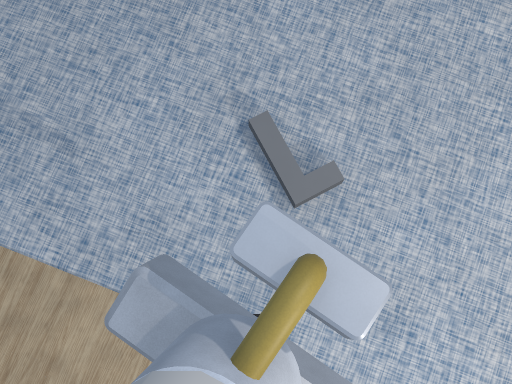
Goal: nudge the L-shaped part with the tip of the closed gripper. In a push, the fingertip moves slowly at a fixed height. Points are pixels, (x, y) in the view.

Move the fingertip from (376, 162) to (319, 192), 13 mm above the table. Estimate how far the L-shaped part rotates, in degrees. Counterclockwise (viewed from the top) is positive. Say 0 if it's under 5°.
-24
